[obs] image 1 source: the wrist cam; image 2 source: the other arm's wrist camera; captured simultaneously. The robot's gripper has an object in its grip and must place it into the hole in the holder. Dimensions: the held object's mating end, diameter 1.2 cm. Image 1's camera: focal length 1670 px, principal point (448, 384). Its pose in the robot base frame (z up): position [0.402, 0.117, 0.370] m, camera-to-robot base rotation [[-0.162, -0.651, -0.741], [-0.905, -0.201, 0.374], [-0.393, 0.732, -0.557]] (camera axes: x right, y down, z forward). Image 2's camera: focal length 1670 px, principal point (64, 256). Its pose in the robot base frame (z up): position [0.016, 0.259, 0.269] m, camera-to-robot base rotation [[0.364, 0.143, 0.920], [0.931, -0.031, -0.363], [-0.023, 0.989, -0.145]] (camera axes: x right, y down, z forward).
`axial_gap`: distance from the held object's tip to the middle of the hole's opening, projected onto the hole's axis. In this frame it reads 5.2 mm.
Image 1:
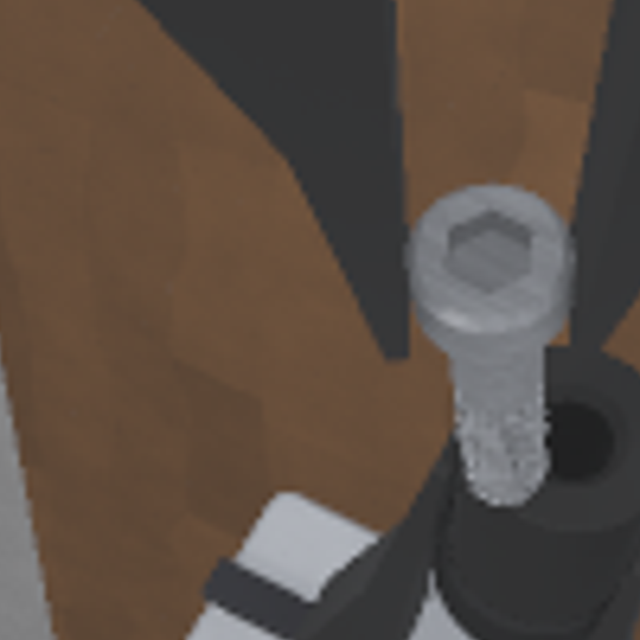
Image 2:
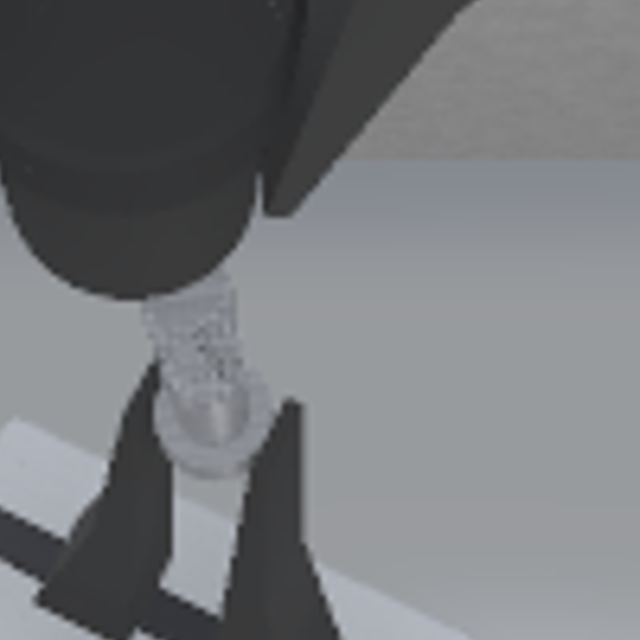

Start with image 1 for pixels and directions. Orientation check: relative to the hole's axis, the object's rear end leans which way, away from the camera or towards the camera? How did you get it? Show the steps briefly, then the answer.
If it were straight, the object would be seen about 26° from end-on
It's seen about 21° from end-on
Its rear end leans 26 - 21 = 5° towards the camera, so its tip points away from the camera
Answer: towards
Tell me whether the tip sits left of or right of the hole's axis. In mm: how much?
8.2 mm left
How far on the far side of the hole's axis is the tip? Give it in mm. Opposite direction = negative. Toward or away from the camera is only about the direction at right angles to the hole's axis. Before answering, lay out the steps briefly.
Image 1: tip at (504, 468), hole at (573, 434)
Image 2: tip at (183, 284), hole at (131, 178)
Let g be the gap along the axis, d the offset away from image 1's camera, and s the offset to the right in image 1
s ≈ -8.2 mm
In image 1 it looks -7.7 mm out along the axis: 0.46 g + 0.89 d + 0.03 s = -7.7
In image 2 it looks 13.6 mm out along the axis: 0.31 g - 0.93 d - 0.21 s = 13.6
Solving: g = 5.2 mm, d = -11.0 mm
Answer: -11.0
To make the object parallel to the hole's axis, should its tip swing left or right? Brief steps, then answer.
Tip at (504, 468)
50 mm back along its center line: (493, 312)
If it were straight, that would be at (549, 289)
The difference has a component of 46.9 px left
At about 8.51 px/mm, that's 46.9 / 8.51 = 5.5 mm
Its rear end leans asin(5.5 / 50) = 6° that way, so its tip points right
Answer: left
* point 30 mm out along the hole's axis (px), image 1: (604, 336)
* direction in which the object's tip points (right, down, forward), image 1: [0.06, 0.41, 0.91]
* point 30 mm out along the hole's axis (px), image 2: (135, 244)
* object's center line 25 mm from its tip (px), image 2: (198, 348)
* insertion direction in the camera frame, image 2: [-0.06, -0.26, -0.96]
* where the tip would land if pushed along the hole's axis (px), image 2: (183, 274)
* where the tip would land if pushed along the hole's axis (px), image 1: (501, 483)
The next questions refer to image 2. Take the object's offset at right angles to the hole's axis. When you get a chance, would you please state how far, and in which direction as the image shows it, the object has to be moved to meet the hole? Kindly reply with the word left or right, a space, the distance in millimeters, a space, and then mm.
left 6.3 mm
